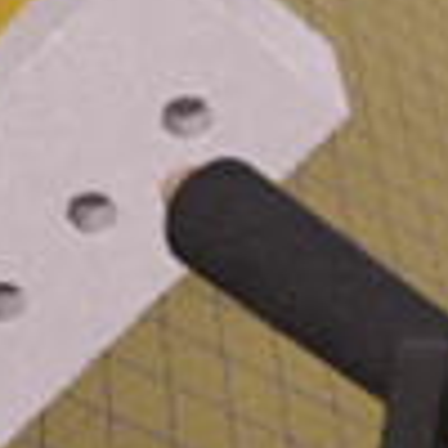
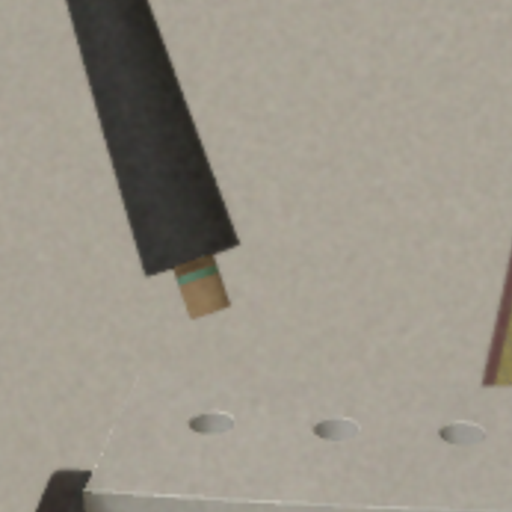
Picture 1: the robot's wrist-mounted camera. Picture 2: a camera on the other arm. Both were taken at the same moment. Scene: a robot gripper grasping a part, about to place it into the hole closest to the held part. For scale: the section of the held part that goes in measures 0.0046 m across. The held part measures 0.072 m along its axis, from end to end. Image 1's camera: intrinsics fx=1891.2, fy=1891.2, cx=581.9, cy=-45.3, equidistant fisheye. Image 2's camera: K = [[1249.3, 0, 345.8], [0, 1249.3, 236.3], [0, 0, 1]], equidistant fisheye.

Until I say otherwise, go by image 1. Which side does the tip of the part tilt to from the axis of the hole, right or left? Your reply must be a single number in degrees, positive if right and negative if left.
-28.7

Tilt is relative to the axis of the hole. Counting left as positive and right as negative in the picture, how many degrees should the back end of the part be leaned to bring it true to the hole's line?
28.7°

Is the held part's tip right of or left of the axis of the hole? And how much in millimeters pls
Left, 1 mm

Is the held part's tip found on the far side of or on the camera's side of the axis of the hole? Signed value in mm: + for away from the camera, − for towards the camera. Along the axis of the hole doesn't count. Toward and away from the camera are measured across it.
0
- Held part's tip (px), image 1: (181, 188)
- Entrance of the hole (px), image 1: (187, 120)
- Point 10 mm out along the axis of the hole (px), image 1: (191, 169)
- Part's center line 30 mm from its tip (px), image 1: (380, 333)
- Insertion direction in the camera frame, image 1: [-0.23, -0.37, 0.90]
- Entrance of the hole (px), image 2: (212, 422)
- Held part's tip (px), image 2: (210, 313)
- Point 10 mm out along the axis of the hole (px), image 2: (208, 341)
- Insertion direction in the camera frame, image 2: [0.00, 0.93, 0.37]
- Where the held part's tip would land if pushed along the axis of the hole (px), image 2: (216, 426)
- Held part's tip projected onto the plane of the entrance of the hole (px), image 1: (175, 119)

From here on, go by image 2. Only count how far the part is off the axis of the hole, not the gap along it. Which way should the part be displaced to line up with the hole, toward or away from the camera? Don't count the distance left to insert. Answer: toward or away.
away

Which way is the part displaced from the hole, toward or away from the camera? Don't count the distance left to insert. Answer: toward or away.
toward

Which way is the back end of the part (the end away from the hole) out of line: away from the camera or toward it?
Away from the camera
